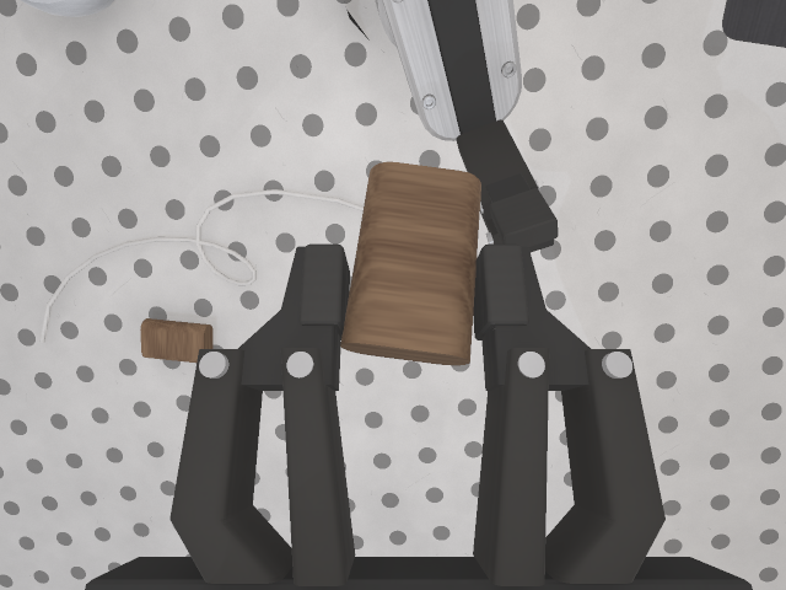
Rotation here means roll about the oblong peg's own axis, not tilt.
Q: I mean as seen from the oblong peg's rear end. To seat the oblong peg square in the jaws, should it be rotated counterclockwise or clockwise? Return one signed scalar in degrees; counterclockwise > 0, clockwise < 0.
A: 3
